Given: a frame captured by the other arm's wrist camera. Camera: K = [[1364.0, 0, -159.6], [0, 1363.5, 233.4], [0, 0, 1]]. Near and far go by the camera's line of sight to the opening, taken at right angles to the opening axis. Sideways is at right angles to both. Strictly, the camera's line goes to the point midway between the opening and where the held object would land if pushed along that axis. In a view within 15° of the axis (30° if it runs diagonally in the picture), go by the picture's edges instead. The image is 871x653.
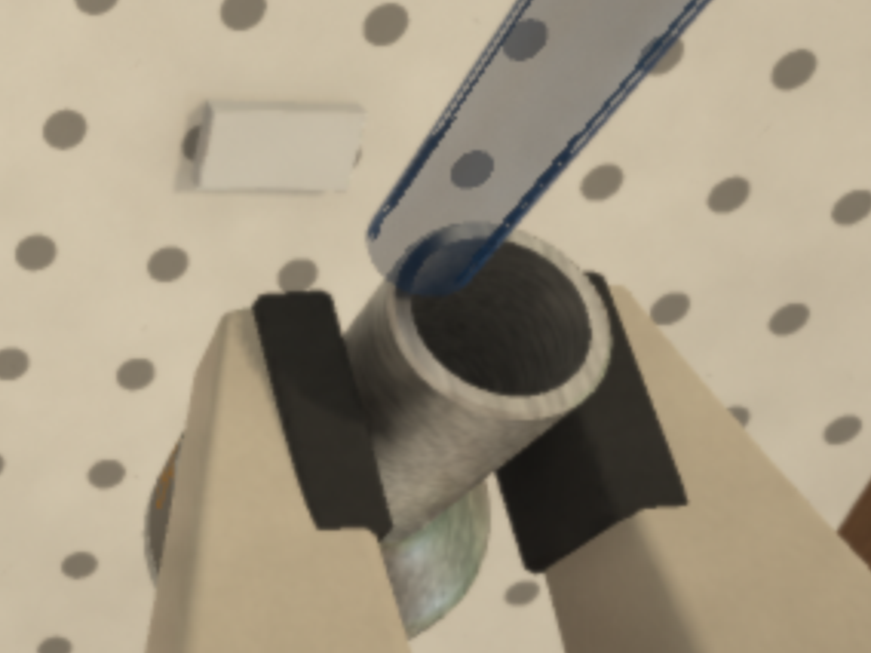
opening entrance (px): x=500, y=314
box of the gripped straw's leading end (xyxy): [366, 200, 477, 296]
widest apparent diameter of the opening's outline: 190 px
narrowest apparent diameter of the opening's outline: 148 px
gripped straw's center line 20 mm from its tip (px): x=545, y=83
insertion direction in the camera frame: [0.03, 0.47, 0.88]
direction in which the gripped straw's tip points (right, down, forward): [0.03, 0.47, 0.88]
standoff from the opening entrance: 2 mm
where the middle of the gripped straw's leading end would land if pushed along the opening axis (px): x=413, y=257

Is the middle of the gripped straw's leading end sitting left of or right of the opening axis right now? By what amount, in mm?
left, 7 mm

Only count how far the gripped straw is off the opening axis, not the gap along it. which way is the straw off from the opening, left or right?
left
